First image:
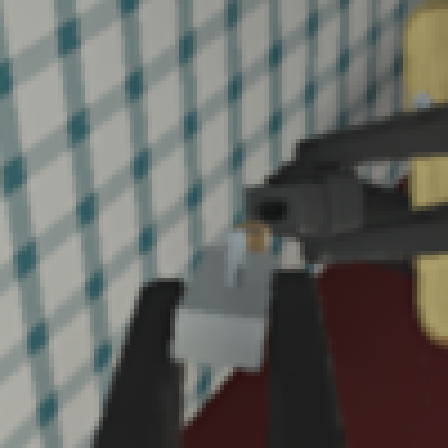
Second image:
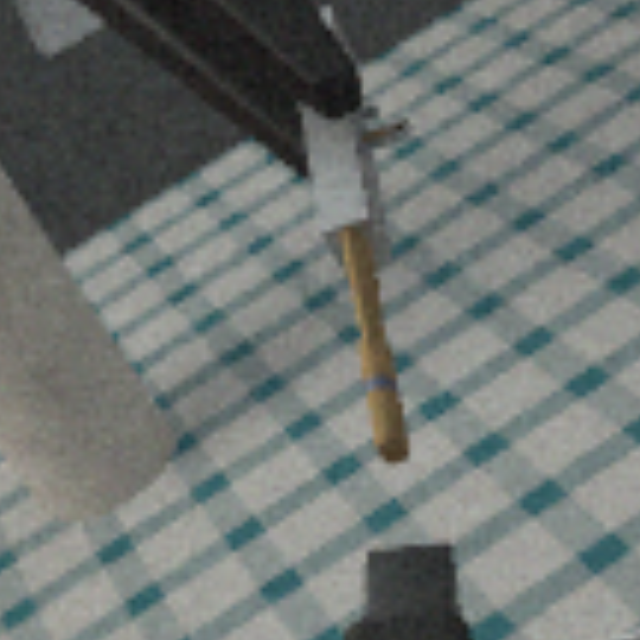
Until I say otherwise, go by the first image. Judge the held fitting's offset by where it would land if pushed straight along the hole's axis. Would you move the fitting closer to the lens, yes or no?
No
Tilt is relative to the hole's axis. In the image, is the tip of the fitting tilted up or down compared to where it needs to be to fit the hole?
up
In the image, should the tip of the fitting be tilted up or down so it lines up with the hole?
down
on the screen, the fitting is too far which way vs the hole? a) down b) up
a
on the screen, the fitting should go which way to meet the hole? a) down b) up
b
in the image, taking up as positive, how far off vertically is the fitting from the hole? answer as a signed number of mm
-2.4 mm
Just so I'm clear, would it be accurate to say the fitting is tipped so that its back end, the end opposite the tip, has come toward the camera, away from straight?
Yes
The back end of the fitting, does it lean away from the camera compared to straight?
No
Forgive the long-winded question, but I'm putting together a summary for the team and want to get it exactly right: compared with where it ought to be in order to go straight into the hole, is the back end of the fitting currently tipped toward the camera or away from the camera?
Toward
